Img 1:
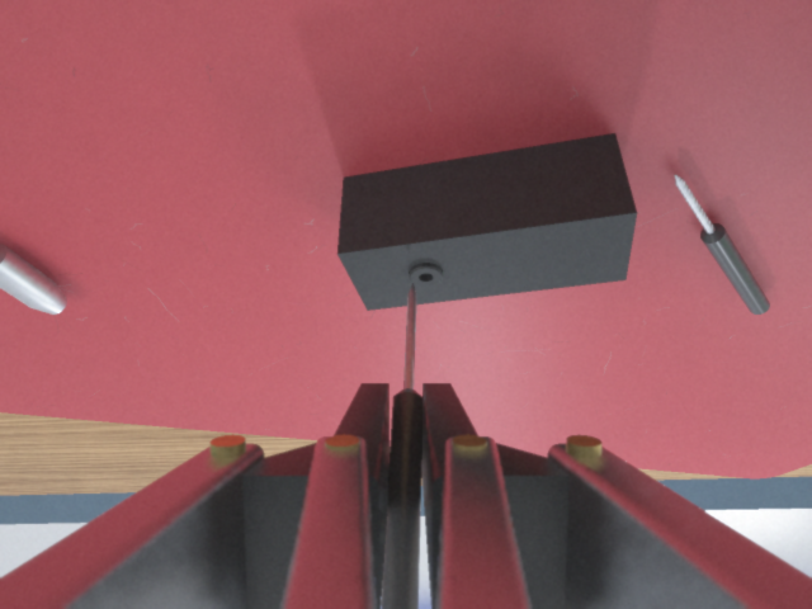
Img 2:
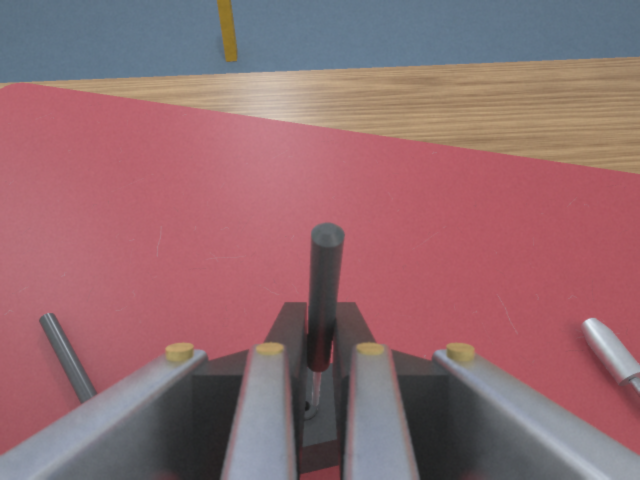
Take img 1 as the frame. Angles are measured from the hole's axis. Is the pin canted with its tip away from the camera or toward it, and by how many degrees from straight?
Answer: Tip away from the camera, 2°
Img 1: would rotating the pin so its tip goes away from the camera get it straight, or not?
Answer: no
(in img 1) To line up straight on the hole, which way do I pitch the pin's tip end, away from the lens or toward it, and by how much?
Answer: Toward the lens, 2°
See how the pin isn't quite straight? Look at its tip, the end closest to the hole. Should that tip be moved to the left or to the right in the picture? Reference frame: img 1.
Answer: Left
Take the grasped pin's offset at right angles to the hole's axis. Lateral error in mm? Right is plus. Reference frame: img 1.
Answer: -3.2 mm
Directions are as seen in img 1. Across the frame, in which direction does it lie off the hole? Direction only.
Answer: left
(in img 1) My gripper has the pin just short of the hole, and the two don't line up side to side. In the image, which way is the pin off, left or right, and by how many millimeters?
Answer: Left, 3.2 mm
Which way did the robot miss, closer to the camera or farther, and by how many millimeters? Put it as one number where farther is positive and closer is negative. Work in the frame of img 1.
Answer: -1.6 mm
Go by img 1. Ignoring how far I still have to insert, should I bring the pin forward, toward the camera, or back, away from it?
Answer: I should bring it back.
